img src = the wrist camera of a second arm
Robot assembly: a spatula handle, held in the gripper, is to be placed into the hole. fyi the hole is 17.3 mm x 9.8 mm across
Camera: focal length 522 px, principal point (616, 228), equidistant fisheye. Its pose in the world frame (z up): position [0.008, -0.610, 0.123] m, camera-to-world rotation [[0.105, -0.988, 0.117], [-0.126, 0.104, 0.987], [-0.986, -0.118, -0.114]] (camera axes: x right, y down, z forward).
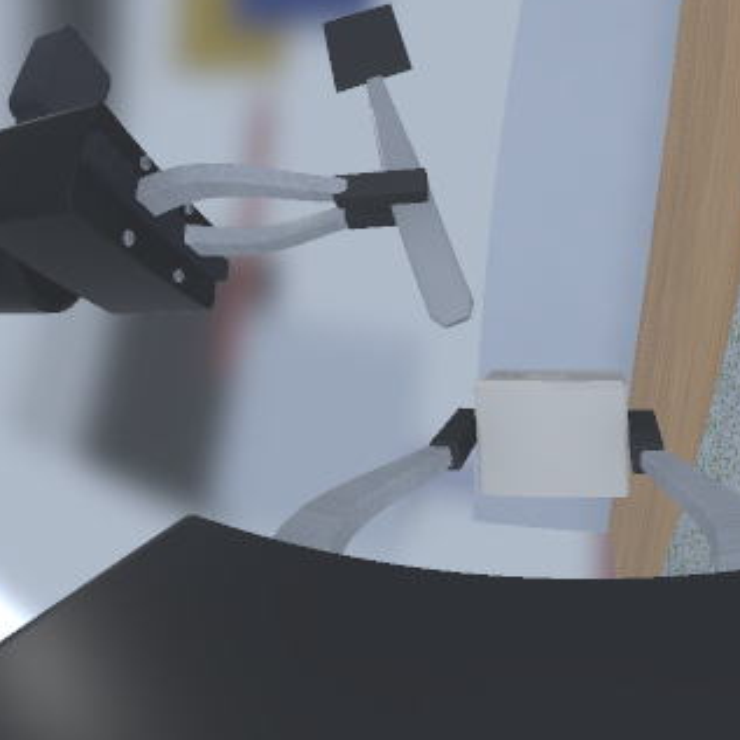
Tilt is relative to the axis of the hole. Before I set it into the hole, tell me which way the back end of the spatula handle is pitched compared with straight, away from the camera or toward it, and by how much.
Away from the camera by 18.6°
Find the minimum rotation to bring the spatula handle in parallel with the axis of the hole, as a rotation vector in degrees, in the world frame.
[2, 24, -15]
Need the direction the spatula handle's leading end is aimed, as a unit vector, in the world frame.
[-0.82, -0.26, -0.51]
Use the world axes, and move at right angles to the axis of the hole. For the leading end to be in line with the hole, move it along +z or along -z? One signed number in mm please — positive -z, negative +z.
25
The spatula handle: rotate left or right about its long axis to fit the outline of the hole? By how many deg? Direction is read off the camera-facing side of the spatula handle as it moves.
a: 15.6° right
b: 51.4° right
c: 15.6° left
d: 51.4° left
c
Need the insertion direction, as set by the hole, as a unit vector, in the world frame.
[-0.99, 0.00, -0.12]
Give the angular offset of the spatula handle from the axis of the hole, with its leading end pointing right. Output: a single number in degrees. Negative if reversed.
22.2
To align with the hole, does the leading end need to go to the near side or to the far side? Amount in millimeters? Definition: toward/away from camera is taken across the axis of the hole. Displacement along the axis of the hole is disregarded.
Can't tell exactly from this view: somewhere between 7 mm to the near side and 9 mm to the far side. I'd look again from closer, or from another side.
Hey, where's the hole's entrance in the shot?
(545, 376)
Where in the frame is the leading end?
(457, 322)
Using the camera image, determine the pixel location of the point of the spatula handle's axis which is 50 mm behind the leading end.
(405, 182)
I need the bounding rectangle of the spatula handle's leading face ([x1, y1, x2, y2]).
[444, 316, 470, 328]
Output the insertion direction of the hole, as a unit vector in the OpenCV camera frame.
[0.01, 0.99, -0.10]
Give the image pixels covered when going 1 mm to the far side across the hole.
0.6
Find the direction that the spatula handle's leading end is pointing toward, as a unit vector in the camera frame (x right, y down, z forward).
[0.45, 0.85, -0.29]
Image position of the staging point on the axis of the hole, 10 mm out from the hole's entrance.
(544, 344)
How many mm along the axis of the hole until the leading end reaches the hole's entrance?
17 mm
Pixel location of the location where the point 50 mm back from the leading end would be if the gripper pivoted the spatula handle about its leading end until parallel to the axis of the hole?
(459, 153)
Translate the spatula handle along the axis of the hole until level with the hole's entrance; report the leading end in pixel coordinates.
(459, 380)
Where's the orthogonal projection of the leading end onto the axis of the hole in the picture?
(544, 321)
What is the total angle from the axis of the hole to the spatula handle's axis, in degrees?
28.7°
